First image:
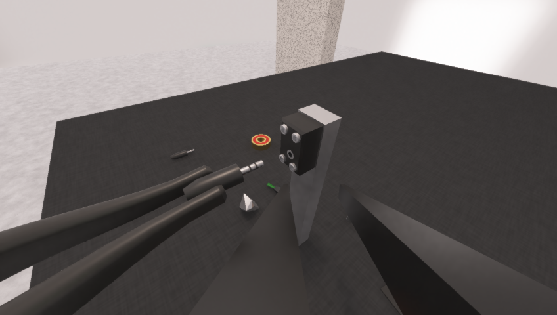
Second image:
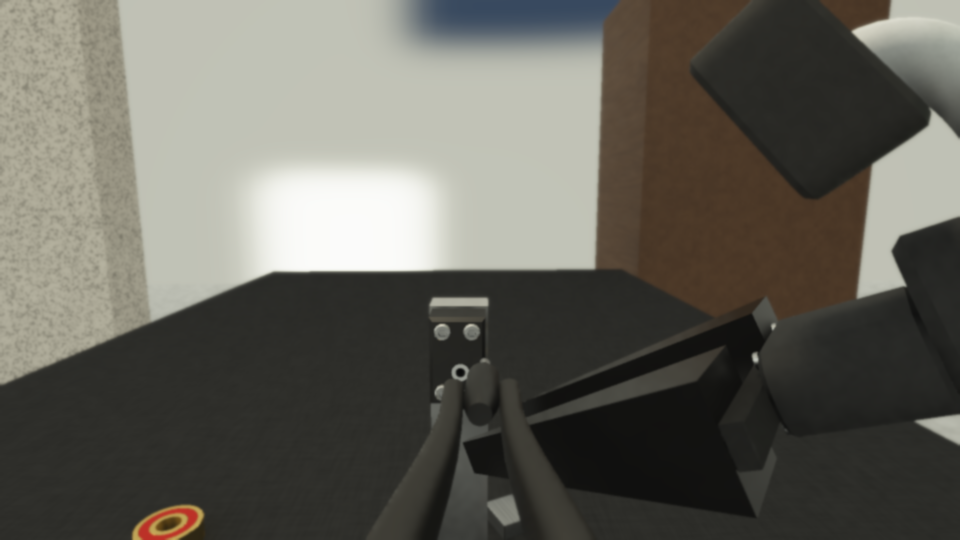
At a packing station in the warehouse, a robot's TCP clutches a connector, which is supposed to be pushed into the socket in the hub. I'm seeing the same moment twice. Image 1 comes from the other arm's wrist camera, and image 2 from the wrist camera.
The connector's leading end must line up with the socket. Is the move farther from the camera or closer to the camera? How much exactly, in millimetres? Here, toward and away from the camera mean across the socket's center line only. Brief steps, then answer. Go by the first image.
The first image: tip at x=262, y=162, socket at x=290, y=154
The second image: tip at x=484, y=362, socket at x=460, y=372
Let g be the gap along the axis, d the offset away from the first image's camera, and s the offset downward in the first image
s ≈ -2.4 mm
In the first image it looks 15.3 mm out along the axis: 0.85 g + 0.53 d + 0.01 s = 15.3
In the second image it looks 7.8 mm across the axis (right is positive): -0.58 d + 0.81 s = 7.8
Solving: g = 28.5 mm, d = -16.8 mm
Answer: Farther, 16.8 mm
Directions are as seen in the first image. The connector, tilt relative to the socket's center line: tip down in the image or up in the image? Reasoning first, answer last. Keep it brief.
Tip at x=262, y=162
30 mm back along its center line: x=207, y=186
If it were straight, that would be at x=208, y=187
The difference has a component of 1.7 px up in the image
At about 2.14 px/mm, that's 1.7 / 2.14 = 0.8 mm
Its rear end leans asin(0.8 / 30) = 2° that way, so its tip points down in the image
Answer: Down
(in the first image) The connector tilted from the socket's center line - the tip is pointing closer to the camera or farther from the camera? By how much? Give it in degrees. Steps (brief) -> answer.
If it were straight, the connector would be seen about 67° from end-on
It's seen about 69° from end-on
Its rear end leans 69 - 67 = 2° farther from the camera, so its tip points closer to the camera
Answer: Closer, 2°
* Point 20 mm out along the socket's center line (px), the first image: x=266, y=165
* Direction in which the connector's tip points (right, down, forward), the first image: [0.82, -0.35, 0.44]
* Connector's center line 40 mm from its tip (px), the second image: x=479, y=414
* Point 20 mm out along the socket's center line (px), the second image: x=458, y=392
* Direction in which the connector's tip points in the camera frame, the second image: [0.04, -0.16, 0.99]
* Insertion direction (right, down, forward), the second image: [0.00, -0.15, 0.99]
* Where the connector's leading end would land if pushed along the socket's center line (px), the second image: x=484, y=338
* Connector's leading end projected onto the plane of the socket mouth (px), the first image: x=301, y=145
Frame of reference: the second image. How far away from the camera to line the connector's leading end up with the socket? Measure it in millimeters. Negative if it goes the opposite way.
14.5
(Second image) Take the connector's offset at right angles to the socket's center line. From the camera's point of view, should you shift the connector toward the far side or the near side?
The far side
